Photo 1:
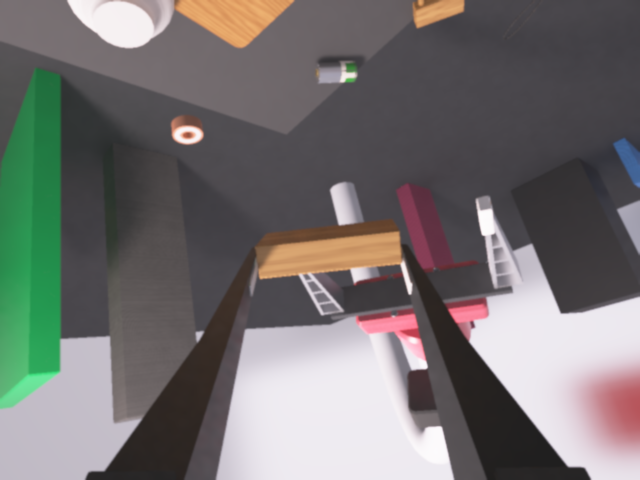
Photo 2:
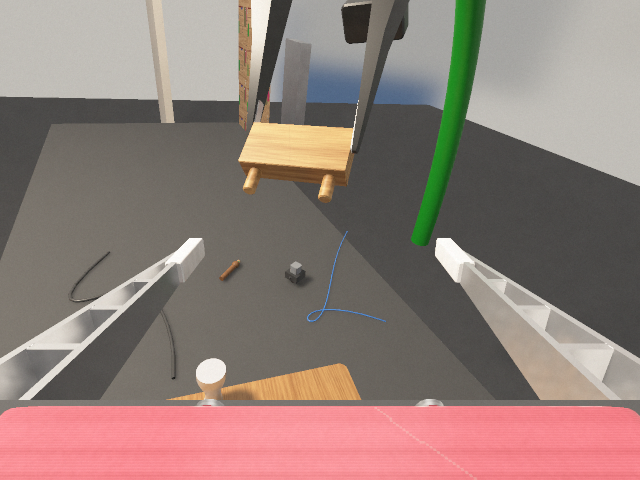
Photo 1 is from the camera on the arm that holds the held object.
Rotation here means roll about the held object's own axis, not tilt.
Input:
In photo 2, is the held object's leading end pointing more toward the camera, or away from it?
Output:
Toward

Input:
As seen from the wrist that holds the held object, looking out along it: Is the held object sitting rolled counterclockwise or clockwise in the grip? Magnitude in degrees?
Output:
6° counterclockwise
